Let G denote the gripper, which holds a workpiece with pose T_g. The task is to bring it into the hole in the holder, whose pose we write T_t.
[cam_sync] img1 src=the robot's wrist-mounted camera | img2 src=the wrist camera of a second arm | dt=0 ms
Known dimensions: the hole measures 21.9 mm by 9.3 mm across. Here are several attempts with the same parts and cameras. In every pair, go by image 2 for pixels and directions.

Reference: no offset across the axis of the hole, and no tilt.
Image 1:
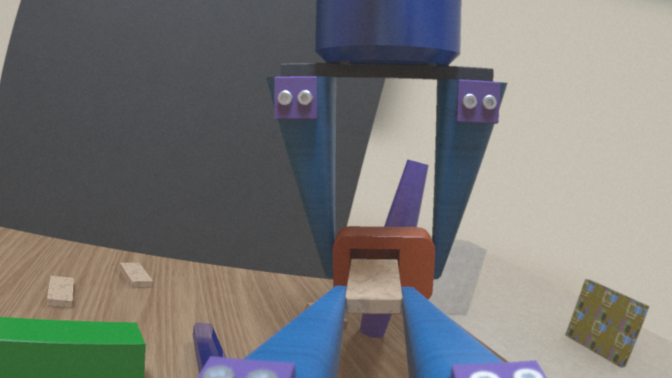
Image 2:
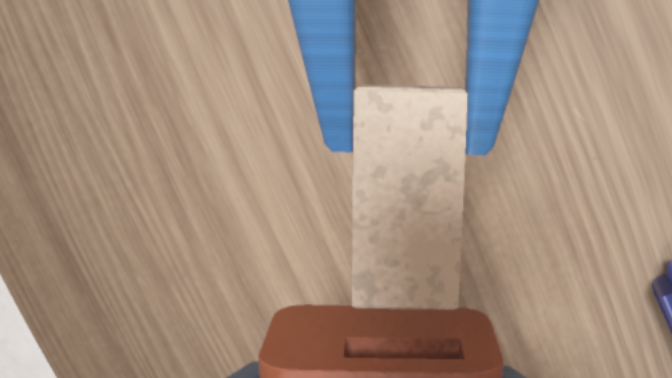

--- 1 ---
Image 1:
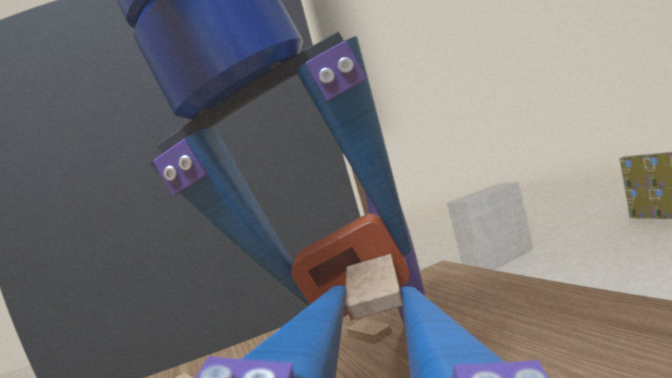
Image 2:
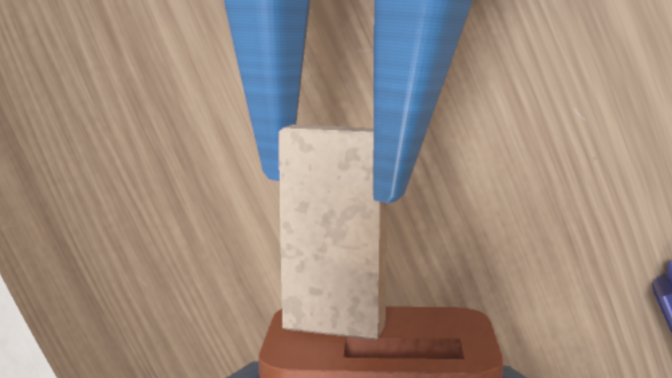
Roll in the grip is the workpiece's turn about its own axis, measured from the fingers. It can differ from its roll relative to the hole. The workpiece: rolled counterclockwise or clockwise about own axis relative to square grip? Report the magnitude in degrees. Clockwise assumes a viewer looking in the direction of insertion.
counterclockwise, 17°
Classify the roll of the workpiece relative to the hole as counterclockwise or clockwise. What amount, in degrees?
clockwise, 13°
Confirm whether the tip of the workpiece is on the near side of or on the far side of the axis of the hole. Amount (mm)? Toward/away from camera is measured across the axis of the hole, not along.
far side, 7.0 mm
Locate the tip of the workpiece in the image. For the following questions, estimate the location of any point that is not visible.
(334, 329)
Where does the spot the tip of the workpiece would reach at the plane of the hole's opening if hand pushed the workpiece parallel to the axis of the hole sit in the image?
(334, 332)
